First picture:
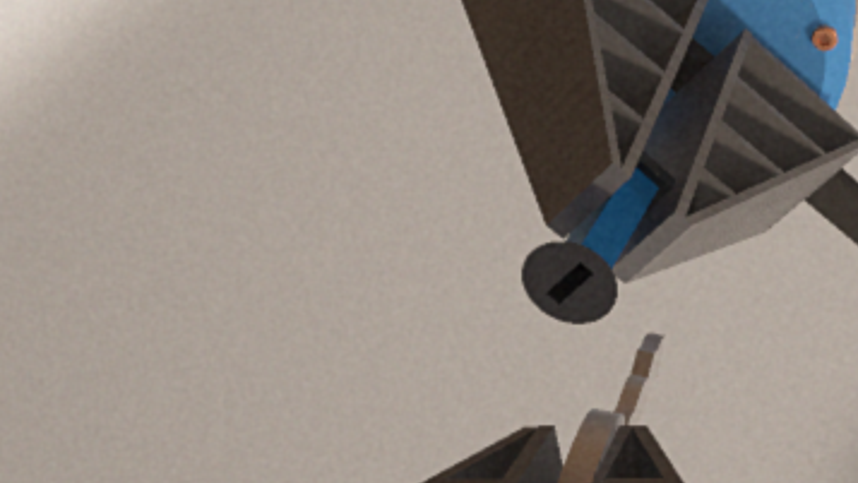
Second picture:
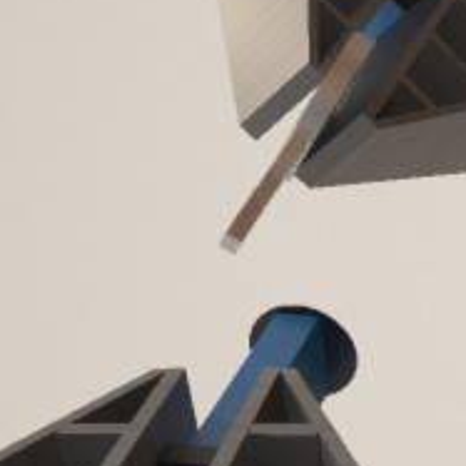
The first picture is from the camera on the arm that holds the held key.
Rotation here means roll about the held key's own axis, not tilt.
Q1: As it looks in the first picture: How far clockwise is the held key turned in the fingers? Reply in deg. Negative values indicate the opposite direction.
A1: 15

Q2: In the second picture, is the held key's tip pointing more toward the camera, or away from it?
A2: Toward
